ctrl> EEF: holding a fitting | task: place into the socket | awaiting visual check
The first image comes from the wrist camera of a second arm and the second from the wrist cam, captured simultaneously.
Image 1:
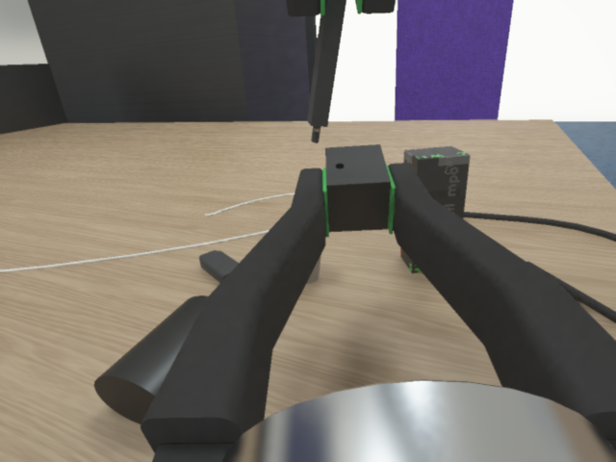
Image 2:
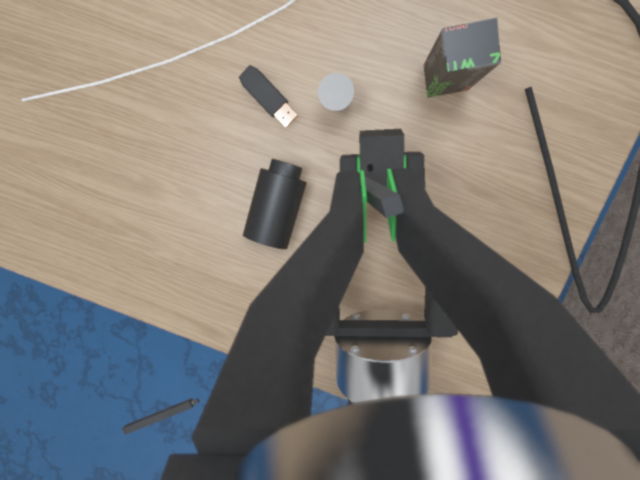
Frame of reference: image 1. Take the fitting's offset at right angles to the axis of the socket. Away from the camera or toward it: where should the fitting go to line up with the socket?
Away from it

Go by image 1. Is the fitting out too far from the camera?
No

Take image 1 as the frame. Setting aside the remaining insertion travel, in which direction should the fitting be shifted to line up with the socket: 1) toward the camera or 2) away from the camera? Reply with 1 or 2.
2

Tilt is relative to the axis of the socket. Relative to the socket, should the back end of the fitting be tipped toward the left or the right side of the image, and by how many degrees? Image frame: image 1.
Toward the left side, 11 degrees

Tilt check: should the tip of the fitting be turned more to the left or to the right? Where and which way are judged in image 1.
right

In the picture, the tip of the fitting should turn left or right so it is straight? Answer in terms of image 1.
right

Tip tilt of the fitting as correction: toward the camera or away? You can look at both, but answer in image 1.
As correction, the tip should be tilted 9° away from the camera.

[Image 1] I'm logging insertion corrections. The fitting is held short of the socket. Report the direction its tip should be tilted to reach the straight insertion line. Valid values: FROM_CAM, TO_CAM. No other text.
FROM_CAM

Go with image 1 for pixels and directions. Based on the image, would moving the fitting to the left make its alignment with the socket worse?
Yes

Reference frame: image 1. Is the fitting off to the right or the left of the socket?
It's off to the left.
